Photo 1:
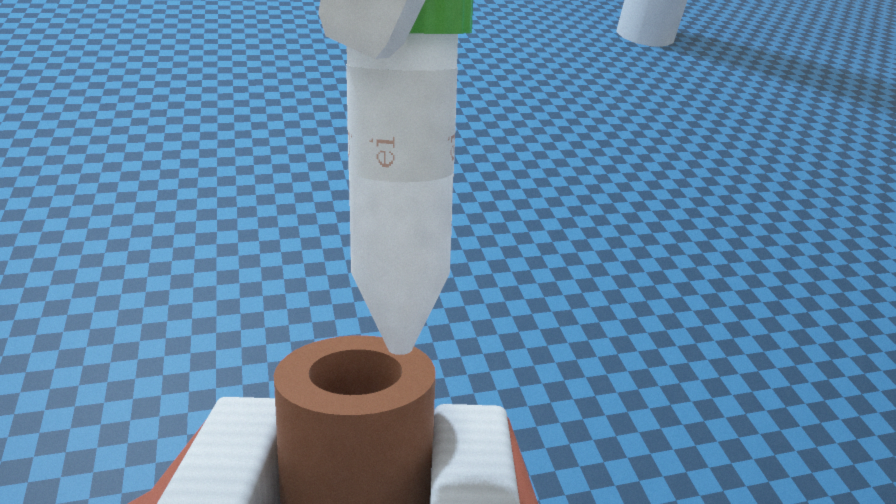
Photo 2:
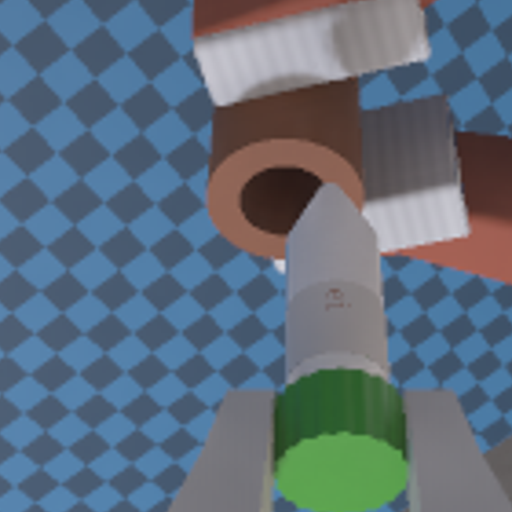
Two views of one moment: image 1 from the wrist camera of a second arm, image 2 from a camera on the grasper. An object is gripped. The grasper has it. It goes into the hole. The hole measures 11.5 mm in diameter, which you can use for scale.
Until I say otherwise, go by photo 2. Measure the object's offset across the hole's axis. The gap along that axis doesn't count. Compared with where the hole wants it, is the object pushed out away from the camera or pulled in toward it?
Pulled in
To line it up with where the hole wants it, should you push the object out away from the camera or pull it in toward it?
Push out
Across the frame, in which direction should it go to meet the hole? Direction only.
left
